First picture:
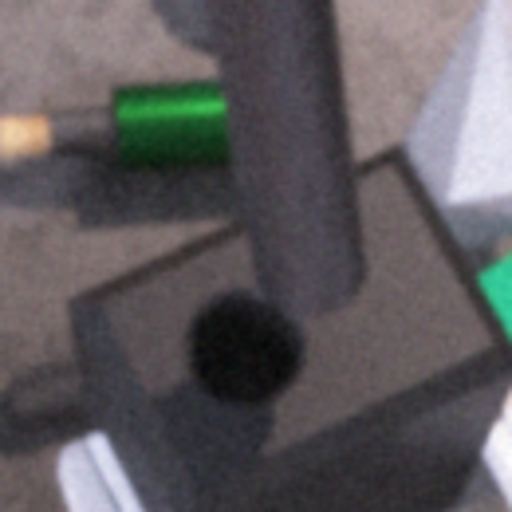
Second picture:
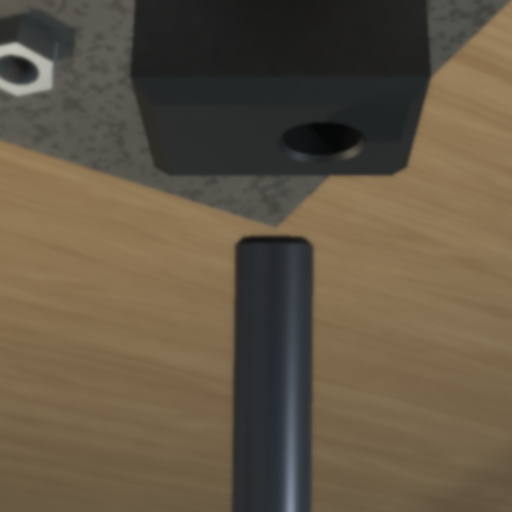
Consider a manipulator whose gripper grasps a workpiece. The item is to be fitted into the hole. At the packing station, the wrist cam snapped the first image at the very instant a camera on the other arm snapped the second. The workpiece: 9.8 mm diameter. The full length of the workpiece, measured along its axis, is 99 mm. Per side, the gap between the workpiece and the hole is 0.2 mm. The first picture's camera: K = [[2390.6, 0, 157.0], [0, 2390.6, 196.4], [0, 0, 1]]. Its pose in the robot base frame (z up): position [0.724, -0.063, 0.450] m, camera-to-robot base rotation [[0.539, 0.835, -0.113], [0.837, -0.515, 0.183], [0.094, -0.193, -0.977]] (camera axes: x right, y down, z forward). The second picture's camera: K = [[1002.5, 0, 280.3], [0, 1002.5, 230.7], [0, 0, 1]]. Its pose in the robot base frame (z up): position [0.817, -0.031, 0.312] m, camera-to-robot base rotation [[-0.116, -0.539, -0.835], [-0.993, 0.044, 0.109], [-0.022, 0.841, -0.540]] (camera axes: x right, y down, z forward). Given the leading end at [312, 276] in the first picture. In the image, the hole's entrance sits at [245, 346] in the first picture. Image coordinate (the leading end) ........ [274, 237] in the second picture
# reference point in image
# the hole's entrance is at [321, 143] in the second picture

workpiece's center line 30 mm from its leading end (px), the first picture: [278, 56]
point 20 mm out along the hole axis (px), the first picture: [251, 279]
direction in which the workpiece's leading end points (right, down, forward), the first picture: [0.14, 0.60, 0.79]
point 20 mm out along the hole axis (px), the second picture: [324, 290]
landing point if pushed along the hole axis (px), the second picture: [274, 142]
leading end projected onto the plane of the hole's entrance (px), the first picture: [304, 321]
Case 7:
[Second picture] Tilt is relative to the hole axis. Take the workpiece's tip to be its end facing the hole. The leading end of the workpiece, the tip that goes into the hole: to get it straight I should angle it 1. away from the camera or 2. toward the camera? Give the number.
1
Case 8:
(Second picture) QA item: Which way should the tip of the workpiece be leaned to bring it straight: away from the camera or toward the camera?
The tip should be leaned 18° away from the camera.
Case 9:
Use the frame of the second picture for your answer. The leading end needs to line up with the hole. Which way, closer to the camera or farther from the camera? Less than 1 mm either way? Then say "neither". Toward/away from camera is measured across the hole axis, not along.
neither
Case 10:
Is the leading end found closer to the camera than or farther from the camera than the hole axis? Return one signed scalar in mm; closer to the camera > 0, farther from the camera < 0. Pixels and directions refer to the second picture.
0.4
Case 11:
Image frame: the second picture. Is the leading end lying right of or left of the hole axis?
left
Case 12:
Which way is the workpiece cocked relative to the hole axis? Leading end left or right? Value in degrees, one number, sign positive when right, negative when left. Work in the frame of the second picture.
1
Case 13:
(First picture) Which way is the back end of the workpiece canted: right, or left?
It's canted left.
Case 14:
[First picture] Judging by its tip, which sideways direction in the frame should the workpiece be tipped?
Left
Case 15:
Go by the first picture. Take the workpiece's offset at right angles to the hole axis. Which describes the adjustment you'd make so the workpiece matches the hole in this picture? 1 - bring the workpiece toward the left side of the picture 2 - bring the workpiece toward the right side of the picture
1
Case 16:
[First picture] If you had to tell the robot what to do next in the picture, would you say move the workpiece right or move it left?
I'd say move it left.
